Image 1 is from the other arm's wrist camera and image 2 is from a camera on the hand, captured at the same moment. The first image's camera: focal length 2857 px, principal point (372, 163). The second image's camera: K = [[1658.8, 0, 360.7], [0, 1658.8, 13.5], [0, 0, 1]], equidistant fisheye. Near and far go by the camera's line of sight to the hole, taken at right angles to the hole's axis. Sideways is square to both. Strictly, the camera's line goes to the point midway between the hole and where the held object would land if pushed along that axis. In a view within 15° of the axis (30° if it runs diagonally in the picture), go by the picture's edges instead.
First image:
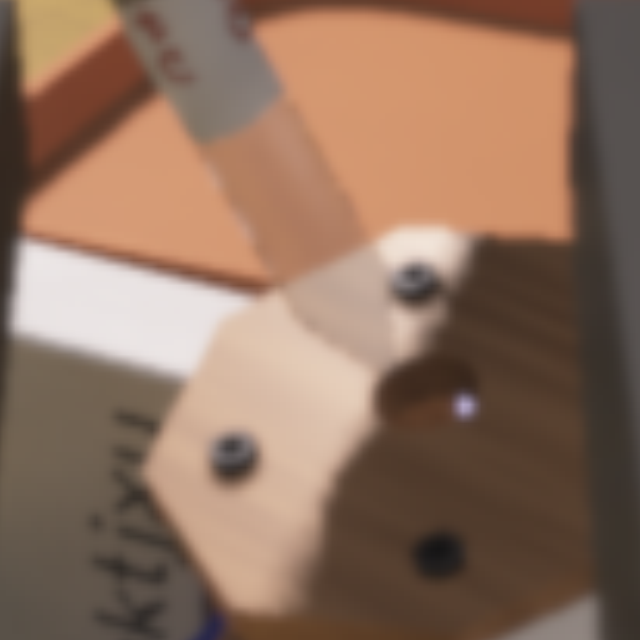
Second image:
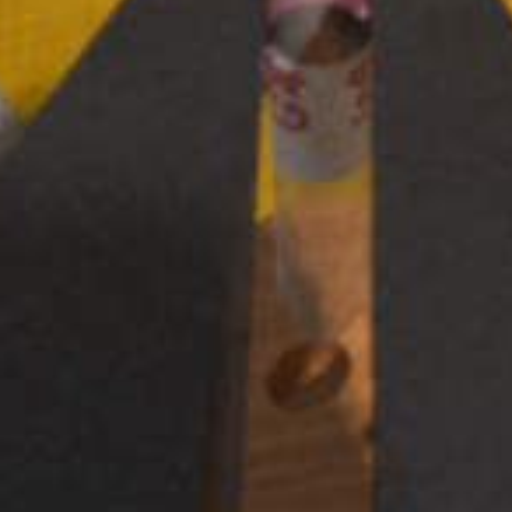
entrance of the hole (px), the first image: (424, 391)
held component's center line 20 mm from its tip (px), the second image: (321, 198)
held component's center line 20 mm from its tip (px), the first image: (271, 171)
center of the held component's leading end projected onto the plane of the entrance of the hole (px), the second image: (333, 360)

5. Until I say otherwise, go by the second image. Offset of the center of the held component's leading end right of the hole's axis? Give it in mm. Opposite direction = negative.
3

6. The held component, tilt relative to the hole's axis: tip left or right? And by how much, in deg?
18° left
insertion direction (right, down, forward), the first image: [0.20, 0.76, 0.62]
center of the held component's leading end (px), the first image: (384, 366)
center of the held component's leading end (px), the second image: (324, 344)
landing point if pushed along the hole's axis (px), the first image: (390, 389)
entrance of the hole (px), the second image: (308, 374)
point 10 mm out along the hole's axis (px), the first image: (401, 301)
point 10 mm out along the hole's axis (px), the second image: (271, 312)
